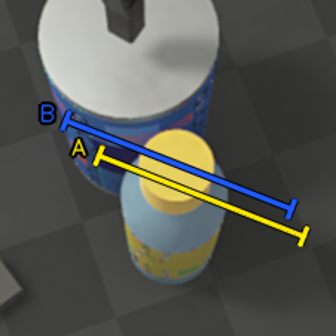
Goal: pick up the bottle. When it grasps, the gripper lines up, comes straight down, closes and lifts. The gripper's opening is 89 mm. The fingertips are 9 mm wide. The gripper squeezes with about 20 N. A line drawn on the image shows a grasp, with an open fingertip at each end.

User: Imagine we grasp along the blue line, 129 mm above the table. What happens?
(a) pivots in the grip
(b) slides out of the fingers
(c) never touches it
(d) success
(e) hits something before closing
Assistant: c
